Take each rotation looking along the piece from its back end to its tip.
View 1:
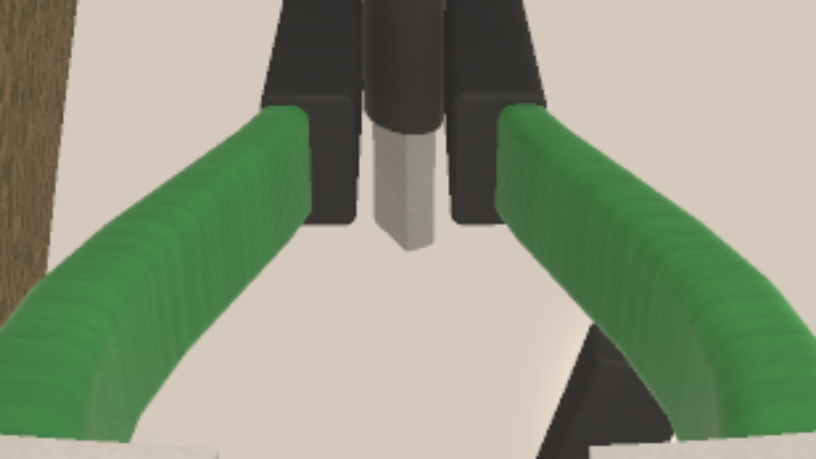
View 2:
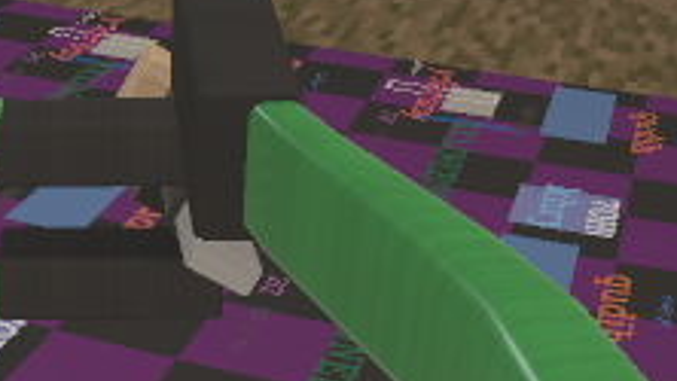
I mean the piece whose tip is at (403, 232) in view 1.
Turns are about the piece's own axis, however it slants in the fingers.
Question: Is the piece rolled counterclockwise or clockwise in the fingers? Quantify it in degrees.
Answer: counterclockwise, 30°
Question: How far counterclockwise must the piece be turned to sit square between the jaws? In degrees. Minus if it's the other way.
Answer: -30
